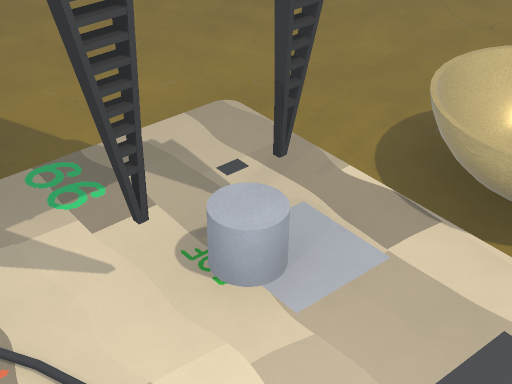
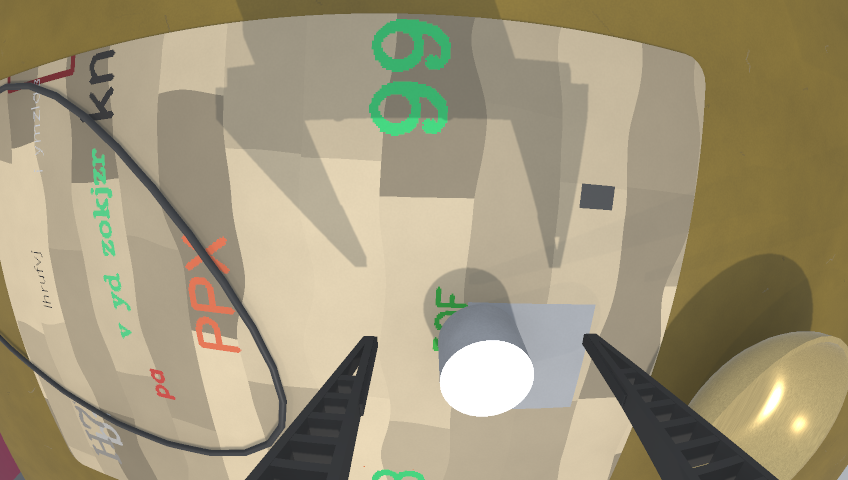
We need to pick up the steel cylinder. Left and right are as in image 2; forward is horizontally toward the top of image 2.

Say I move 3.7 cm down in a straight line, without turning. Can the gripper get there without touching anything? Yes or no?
No
